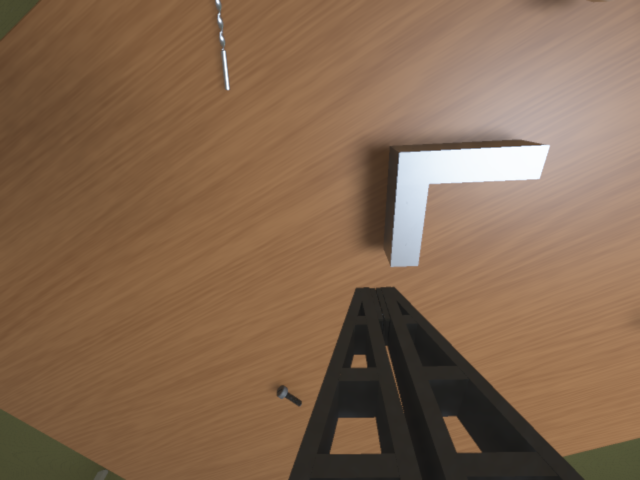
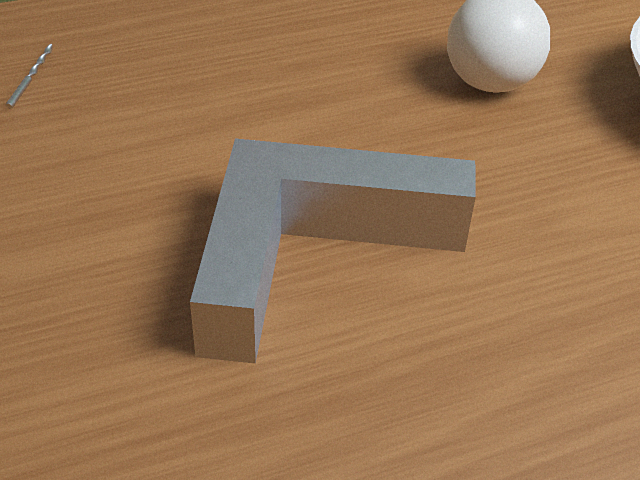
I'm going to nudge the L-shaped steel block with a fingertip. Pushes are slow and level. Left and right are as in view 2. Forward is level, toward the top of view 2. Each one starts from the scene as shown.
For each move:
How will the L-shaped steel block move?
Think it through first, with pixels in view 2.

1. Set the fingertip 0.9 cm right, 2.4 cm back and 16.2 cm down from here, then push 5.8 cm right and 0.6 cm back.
Center of mass: (307, 222)
Path: (153, 252) to (286, 265)
Looking along the push, its line passes 1.5 cm right of the center of mass.
Pushing on the right turns it counterclockwise.
Answer: It slides, and turns counterclockwise by about 15° (seen from above).

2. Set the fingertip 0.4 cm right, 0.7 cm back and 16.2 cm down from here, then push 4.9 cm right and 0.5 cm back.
Center of mass: (307, 222)
Path: (147, 226) to (257, 236)
Looking along the push, its line passes 0.1 cm left of the center of mass.
That leaves almost no lever to turn it.
Answer: It slides along with almost no turn.
